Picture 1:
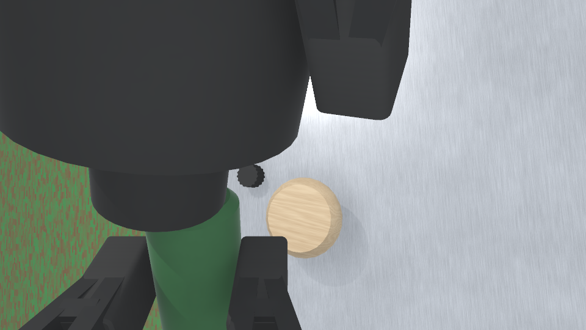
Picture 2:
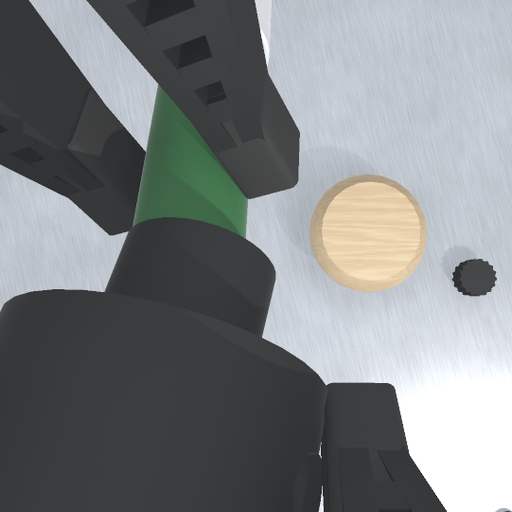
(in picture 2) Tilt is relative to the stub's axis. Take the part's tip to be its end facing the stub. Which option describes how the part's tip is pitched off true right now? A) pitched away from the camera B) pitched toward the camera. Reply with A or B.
B
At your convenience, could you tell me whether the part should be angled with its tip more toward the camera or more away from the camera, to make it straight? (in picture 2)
Away
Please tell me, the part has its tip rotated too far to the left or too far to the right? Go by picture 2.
Too far to the right.
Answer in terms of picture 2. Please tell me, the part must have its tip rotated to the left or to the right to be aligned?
To the left.
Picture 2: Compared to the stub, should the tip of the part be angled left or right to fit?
Left.
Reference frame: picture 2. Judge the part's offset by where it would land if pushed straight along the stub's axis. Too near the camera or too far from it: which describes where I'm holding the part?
Too near the camera.
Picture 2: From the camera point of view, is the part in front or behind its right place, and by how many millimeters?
In front, 4.5 mm
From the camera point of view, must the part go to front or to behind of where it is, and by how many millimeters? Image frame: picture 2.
To behind, 4.5 mm
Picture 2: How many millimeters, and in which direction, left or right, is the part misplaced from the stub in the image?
2.3 mm, right
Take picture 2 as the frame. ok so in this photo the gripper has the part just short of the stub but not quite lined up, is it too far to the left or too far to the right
too far to the right
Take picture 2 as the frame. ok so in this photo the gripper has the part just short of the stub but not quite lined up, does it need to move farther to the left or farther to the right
farther to the left
